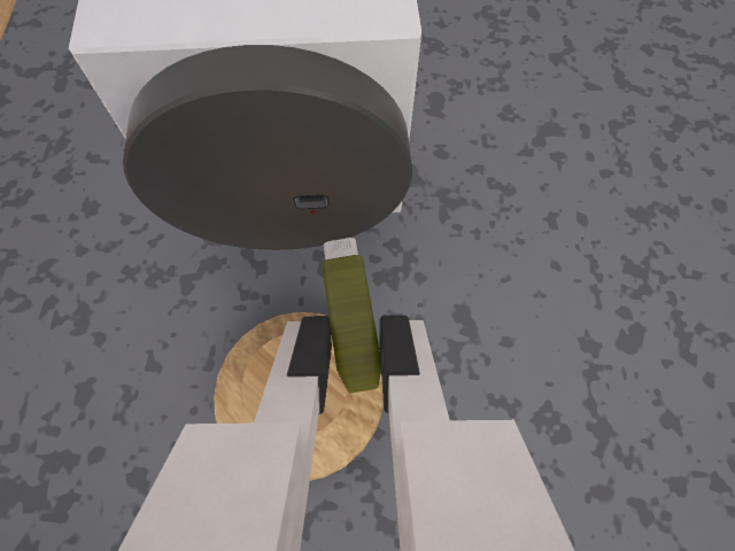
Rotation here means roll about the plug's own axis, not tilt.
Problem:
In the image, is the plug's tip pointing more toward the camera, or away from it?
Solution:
away
